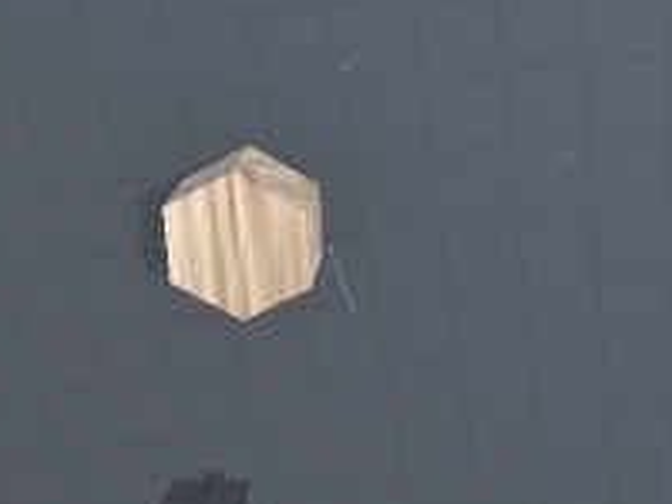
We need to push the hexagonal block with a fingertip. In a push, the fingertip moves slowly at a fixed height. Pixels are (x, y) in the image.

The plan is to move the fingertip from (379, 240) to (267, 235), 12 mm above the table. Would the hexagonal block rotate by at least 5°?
No.
